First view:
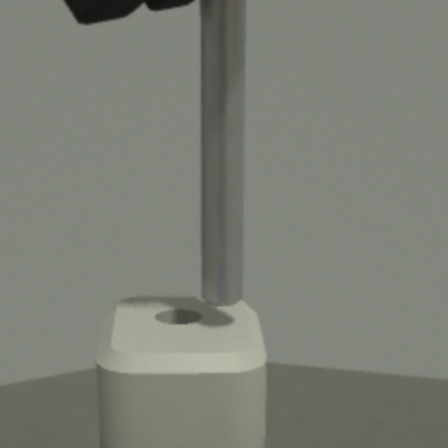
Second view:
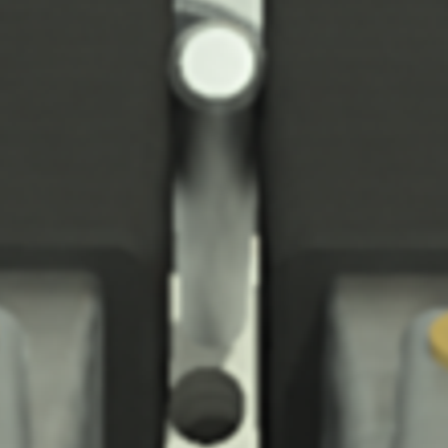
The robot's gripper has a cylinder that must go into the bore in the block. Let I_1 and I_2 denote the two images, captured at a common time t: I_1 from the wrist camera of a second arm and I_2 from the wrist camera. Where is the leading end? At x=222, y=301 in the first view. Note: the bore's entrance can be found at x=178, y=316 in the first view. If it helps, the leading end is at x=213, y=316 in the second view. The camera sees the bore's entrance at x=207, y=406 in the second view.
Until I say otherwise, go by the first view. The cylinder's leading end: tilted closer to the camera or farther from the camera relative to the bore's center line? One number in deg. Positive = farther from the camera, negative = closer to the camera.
+1
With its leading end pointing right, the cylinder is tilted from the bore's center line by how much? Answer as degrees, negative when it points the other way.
0
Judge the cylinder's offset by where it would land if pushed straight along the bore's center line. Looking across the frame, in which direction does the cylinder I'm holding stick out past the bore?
To the right.
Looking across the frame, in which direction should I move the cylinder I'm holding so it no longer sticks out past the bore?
To the left.
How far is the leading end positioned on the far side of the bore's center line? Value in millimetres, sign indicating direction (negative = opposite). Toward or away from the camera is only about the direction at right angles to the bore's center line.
-3
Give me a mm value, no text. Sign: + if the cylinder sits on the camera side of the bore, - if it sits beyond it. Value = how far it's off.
3
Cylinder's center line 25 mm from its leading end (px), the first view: x=223, y=55
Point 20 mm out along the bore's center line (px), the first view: x=177, y=129
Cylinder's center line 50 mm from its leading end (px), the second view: x=216, y=94
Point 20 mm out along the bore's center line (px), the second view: x=198, y=347
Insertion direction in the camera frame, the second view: [0.00, 0.41, 0.91]
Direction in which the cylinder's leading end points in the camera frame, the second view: [-0.03, 0.42, 0.91]
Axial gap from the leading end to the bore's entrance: 3 mm
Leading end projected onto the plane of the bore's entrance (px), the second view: x=214, y=324
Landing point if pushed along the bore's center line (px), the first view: x=221, y=324
